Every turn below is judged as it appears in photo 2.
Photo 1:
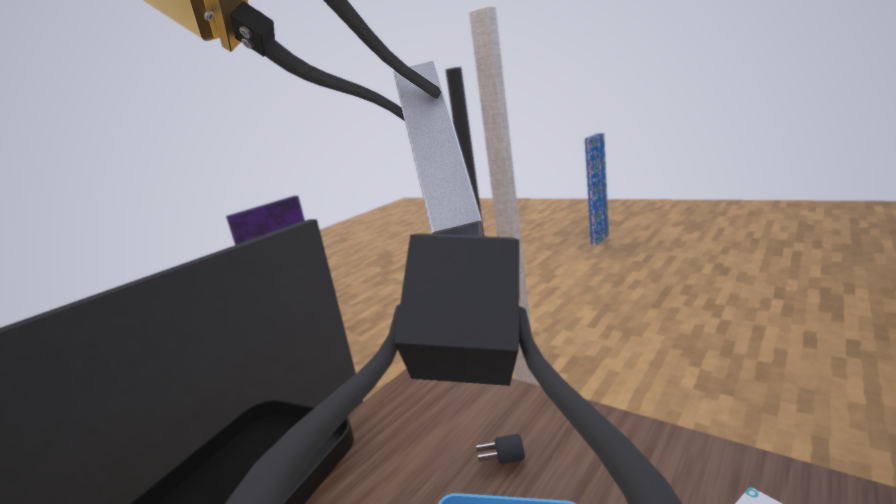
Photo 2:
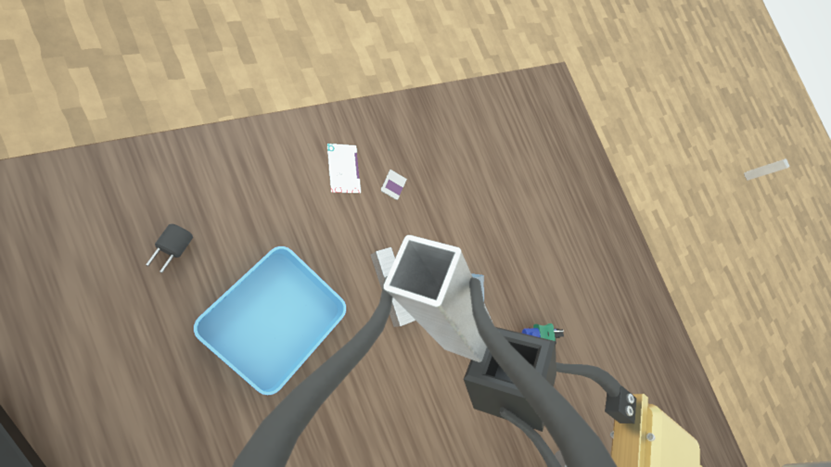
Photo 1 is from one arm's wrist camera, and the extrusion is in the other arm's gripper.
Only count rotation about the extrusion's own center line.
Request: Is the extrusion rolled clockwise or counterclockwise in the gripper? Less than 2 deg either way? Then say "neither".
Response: Clockwise
